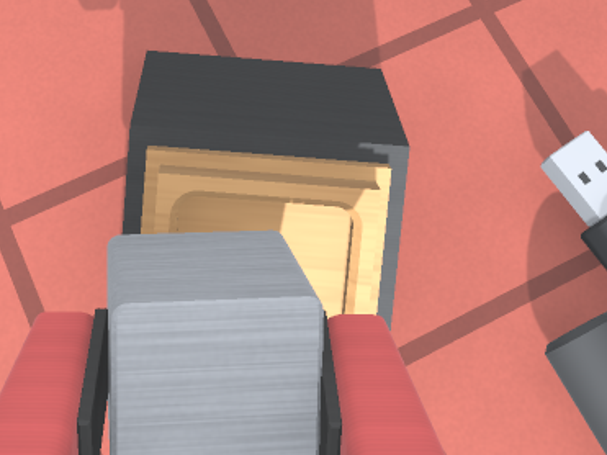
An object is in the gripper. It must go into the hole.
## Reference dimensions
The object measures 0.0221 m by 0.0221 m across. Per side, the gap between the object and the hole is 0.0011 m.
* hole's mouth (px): (260, 288)
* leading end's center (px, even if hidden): (195, 316)
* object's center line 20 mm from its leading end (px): (215, 391)
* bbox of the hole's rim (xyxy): [166, 197, 356, 378]
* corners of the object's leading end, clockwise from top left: (111, 238), (279, 233), (276, 391), (111, 399)
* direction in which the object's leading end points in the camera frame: [-0.13, -0.12, 0.98]
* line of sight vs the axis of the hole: 21.5°
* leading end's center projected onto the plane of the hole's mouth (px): (197, 278)
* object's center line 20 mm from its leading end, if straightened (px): (192, 391)
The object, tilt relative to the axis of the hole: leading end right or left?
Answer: left
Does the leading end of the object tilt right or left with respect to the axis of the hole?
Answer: left
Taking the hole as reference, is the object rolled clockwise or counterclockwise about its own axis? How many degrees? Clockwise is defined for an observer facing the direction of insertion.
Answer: counterclockwise, 3.9°
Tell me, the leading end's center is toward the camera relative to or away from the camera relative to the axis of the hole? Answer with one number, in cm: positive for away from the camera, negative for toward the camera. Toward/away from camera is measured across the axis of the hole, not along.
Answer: -0.17
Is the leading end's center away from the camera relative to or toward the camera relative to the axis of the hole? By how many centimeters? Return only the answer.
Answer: toward, 0.17 cm
